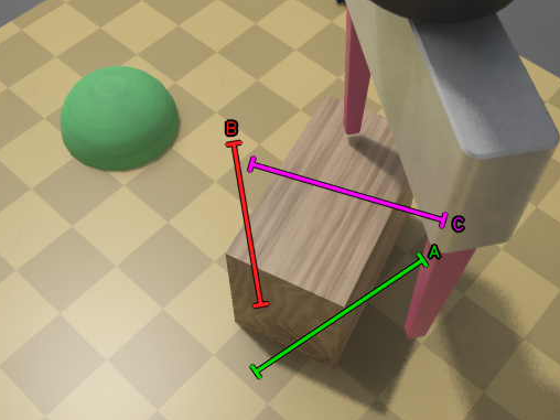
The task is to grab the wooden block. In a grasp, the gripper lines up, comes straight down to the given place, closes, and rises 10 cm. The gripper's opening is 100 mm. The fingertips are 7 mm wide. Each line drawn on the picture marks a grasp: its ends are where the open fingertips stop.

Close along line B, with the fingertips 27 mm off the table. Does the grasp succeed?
No
